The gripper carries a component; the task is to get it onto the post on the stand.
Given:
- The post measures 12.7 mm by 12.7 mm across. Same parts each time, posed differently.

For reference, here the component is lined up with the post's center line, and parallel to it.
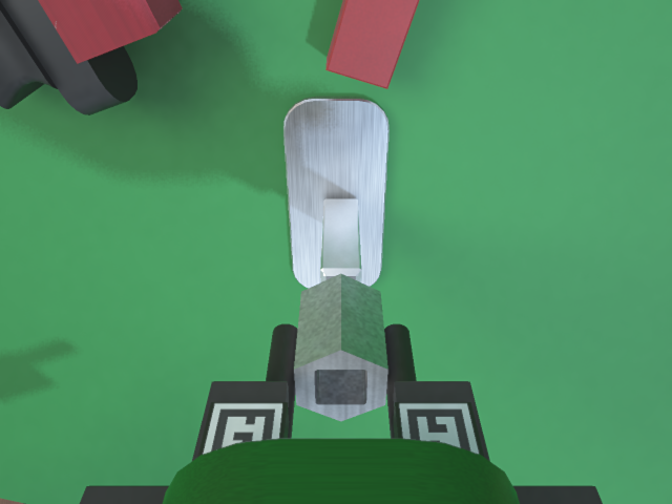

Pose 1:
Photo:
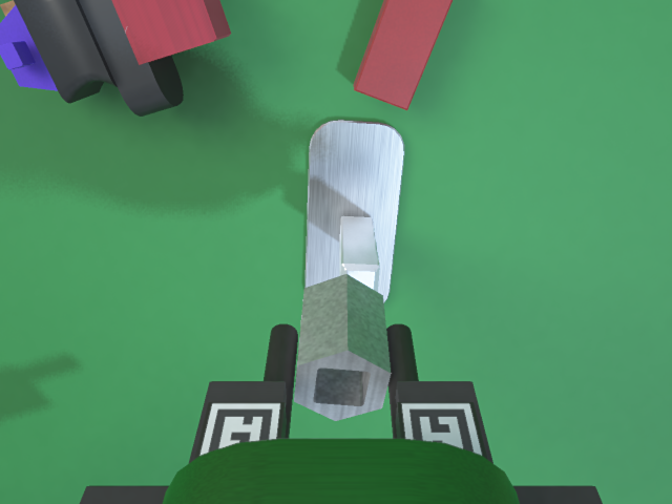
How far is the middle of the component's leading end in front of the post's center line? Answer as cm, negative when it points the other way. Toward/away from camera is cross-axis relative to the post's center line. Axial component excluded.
0.22

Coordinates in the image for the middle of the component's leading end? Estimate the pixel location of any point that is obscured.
(341, 308)

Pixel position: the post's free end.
(359, 283)

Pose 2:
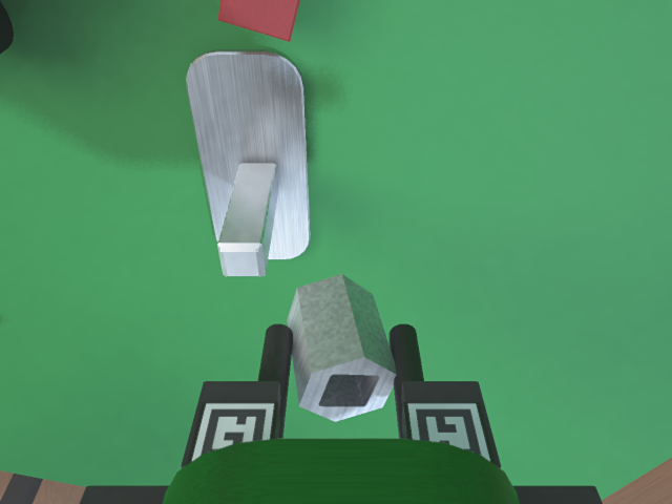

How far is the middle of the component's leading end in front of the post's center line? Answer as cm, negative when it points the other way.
-0.86

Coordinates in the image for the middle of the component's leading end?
(329, 306)

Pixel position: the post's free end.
(241, 264)
